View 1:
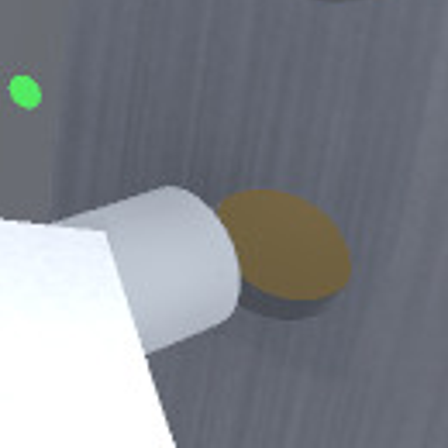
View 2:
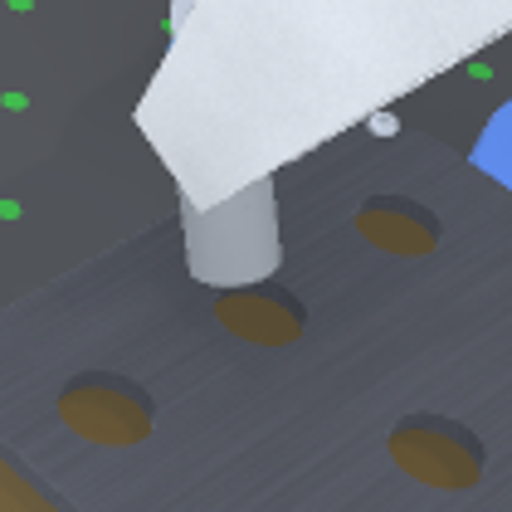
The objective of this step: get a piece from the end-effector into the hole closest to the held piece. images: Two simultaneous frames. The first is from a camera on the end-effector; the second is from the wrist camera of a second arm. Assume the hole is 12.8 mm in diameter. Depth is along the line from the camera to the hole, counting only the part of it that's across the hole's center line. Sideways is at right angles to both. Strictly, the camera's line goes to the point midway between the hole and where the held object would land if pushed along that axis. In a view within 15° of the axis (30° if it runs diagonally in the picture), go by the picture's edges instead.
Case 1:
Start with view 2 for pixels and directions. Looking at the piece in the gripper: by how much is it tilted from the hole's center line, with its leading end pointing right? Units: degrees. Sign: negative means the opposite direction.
22
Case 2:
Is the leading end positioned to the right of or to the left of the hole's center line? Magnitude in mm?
Left, 5.0 mm
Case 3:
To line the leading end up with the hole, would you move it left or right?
Right
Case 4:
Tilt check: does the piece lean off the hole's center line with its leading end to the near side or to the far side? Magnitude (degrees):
Near side, 12°
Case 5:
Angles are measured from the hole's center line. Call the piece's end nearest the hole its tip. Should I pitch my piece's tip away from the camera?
Yes.
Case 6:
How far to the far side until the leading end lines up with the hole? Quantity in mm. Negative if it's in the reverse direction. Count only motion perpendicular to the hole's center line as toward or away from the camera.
-2.8
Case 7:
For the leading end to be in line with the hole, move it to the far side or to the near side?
Near side
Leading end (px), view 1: x=191, y=255
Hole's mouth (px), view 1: x=274, y=256
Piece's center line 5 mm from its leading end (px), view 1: x=141, y=273
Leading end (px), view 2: x=235, y=267
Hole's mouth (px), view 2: x=260, y=311
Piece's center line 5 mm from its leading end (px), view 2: x=231, y=234
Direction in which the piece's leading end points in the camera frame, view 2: [0.19, 0.90, 0.40]
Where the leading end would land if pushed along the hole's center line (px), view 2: x=229, y=285
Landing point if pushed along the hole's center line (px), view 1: x=208, y=235
